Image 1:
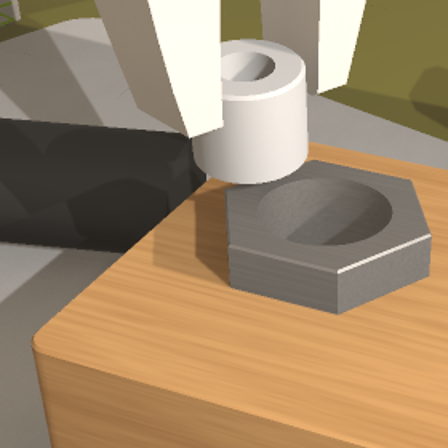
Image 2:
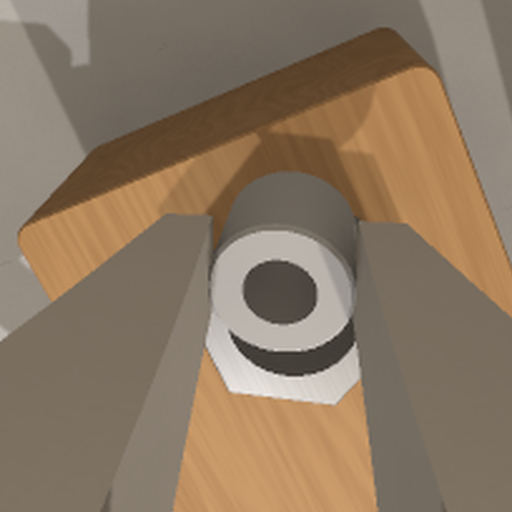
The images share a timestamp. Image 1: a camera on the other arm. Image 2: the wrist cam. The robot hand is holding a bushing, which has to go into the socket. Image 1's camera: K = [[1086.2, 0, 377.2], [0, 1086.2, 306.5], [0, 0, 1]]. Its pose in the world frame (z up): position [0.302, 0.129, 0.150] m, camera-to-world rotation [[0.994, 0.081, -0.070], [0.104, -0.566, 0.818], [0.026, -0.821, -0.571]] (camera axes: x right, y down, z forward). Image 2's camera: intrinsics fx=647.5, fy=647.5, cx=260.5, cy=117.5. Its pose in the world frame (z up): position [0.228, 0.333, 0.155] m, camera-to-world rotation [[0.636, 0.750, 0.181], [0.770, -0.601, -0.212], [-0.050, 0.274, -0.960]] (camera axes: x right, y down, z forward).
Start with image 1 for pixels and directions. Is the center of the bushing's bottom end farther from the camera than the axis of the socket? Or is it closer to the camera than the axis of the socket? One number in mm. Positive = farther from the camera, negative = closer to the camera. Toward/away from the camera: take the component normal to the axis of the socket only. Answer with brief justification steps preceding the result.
Image 1: leading end at (251, 151), socket at (324, 210)
Image 2: leading end at (291, 229), socket at (293, 319)
Let g be the gap along the axis, d the offset away from image 1's camera, and s the offset to the right in image 1
s ≈ -12.8 mm
In image 1 it looks 10.7 mm out along the axis: 0.87 g + 0.5 d + 0.02 s = 10.7
In image 2 it looks -13.7 mm out along the axis: 0.55 g - 0.64 d + 0.54 s = -13.7
Solving: g = 4.3 mm, d = 14.3 mm
Final answer: 14.3

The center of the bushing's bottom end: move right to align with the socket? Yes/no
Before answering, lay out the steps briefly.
Leading end at (251, 151), socket at (324, 210)
Gap along the axis ≈ 4.3 mm
Pushed straight in, it lands at (252, 172)
Its miss has a component of 71.8 px left
Scale that way ≈ 5.62 px/mm
Offset = 71.8 / 5.62 = 12.8 mm
Final answer: yes

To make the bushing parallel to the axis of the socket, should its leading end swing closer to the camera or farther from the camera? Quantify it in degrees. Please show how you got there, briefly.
If it were straight, the bushing would be seen about 63° from end-on
It's seen about 57° from end-on
Its rear end leans 63 - 57 = 6° closer to the camera, so its leading end points farther from the camera
Final answer: 6° closer

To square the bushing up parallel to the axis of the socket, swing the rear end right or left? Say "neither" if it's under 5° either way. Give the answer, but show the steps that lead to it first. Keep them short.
Leading end at (251, 151)
10 mm back along its center line: (247, 102)
If it were straight, that would be at (248, 99)
The difference has a component of 1.1 px left
At about 5.74 px/mm, that's 1.1 / 5.74 = 0.2 mm
Its rear end leans asin(0.2 / 10) = 1° that way, so its leading end points right
Final answer: neither

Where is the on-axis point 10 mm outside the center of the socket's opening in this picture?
(324, 158)

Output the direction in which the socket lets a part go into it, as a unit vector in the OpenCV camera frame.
[-0.03, 0.82, 0.57]

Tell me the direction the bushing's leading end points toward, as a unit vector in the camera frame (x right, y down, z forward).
[-0.02, 0.75, 0.66]

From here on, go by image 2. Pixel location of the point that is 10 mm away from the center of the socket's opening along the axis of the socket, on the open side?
(293, 354)

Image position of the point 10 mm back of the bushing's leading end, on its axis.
(285, 264)

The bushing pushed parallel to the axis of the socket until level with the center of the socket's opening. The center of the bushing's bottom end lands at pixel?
(291, 218)

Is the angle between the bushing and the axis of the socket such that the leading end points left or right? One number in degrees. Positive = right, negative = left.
5

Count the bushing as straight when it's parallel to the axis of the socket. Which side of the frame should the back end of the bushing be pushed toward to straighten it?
Right
